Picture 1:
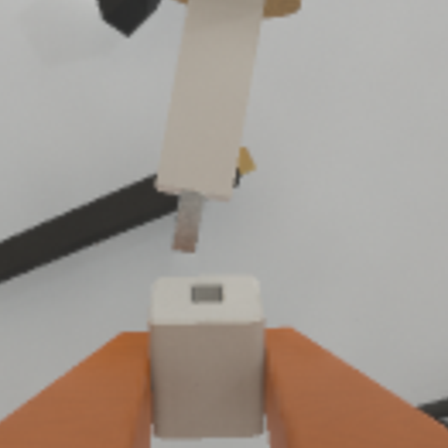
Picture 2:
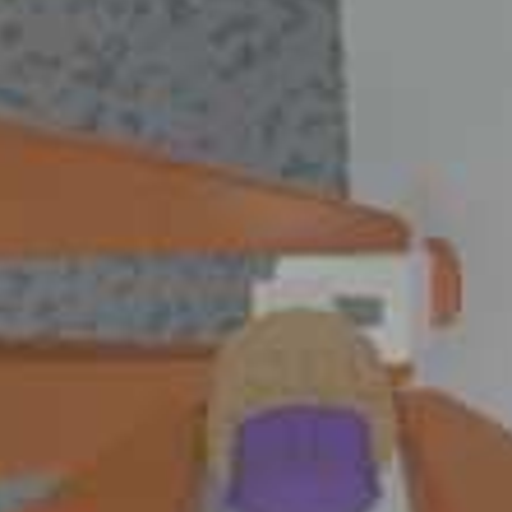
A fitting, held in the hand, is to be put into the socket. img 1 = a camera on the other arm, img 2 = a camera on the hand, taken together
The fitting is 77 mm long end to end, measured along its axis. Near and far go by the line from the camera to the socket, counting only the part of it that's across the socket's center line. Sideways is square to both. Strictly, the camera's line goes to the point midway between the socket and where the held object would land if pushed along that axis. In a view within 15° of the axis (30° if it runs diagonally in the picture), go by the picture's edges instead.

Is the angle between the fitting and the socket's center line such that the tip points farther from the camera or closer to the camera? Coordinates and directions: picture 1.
Closer

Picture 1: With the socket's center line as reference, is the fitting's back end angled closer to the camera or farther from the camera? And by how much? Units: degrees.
Farther, 17.0°

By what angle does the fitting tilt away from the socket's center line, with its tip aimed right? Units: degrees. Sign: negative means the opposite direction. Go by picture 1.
-11.5

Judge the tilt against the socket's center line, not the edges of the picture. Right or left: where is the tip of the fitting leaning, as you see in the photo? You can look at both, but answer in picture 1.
left

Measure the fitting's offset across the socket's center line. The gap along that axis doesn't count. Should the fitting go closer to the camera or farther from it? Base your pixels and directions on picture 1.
Farther

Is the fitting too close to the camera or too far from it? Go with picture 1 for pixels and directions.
Too close

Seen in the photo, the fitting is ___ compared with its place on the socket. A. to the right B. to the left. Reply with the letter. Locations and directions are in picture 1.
B

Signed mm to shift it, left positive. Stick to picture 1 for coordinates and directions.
-3.7 mm
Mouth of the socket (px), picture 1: [206, 292]
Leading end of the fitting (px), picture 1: [183, 251]
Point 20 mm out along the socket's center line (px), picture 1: [203, 175]
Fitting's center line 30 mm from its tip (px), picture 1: [214, 67]
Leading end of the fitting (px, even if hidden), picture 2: [293, 296]
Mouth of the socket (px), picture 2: [351, 311]
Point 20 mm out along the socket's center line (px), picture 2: [320, 327]
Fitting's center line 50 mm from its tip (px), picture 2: [300, 412]
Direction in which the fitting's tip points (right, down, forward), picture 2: [-0.03, -0.35, 0.94]
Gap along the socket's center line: 9.3 mm
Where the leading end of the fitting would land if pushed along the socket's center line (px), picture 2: [309, 290]
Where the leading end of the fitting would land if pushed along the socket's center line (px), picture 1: [185, 307]
